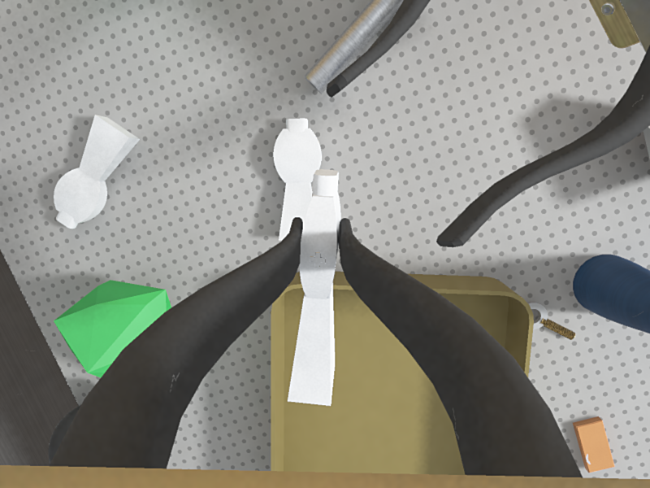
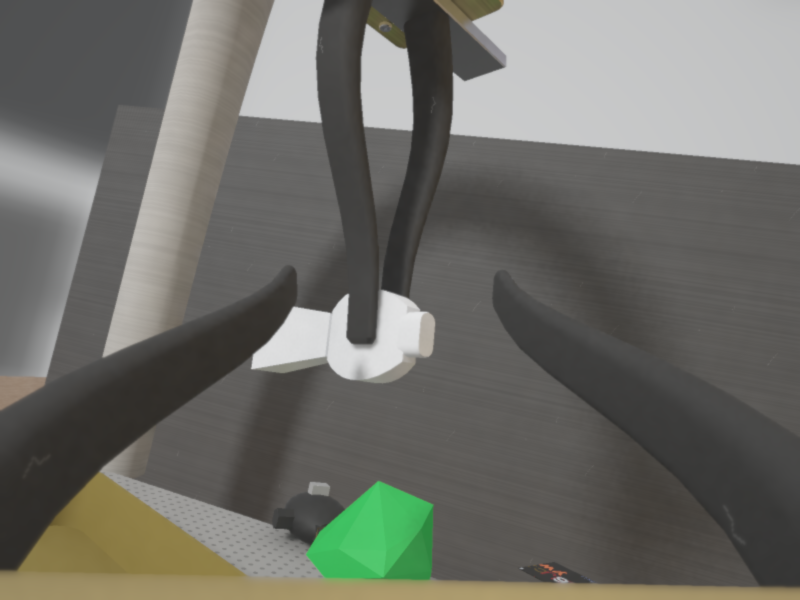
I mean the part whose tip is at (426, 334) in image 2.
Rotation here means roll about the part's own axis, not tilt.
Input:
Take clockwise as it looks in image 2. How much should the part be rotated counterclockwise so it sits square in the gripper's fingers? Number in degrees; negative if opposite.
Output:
4
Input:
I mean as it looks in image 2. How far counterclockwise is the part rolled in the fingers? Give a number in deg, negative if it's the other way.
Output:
-4
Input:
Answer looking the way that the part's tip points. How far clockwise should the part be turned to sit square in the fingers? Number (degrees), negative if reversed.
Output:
4
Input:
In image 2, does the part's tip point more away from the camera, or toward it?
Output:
toward
